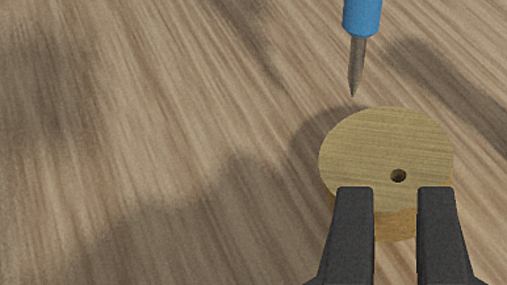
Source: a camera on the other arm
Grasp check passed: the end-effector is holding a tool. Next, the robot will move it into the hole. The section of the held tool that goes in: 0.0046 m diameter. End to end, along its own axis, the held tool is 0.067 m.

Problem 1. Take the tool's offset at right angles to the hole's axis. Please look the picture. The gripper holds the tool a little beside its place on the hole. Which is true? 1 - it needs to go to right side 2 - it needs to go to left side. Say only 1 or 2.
1

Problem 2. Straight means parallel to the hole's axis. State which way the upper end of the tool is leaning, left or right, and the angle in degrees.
Right, 12 degrees

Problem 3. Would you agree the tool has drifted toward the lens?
No

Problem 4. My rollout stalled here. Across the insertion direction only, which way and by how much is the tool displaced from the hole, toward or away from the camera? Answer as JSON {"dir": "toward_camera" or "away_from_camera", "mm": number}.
{"dir": "away_from_camera", "mm": 17}

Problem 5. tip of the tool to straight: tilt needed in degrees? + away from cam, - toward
+13°

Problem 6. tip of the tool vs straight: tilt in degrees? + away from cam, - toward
-13°

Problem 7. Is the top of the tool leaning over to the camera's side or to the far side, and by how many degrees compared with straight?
To the far side, 13 degrees.
